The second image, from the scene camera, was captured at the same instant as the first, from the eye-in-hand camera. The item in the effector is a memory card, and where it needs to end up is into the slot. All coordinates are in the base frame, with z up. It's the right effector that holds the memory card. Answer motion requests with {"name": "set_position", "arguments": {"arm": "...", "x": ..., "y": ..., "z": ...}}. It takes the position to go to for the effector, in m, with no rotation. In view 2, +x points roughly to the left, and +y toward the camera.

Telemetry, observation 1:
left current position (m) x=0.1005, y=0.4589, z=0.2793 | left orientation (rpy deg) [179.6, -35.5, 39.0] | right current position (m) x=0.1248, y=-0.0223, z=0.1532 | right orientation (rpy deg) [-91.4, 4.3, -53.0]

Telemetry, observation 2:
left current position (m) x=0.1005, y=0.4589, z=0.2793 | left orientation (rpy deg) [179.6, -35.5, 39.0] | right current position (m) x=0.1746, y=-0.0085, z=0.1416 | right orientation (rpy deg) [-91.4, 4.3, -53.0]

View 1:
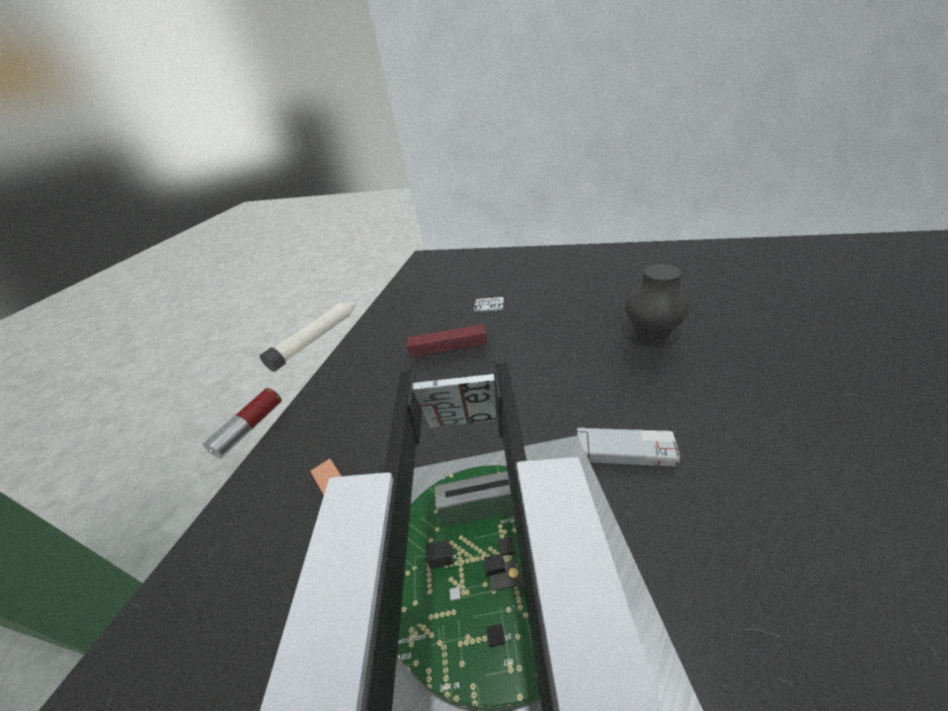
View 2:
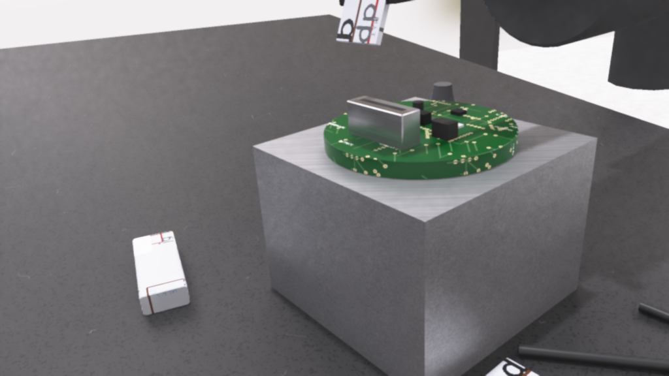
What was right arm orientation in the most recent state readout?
[-91.4, 4.3, -53.0]
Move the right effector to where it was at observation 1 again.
{"name": "set_position", "arguments": {"arm": "right", "x": 0.1248, "y": -0.0223, "z": 0.1532}}
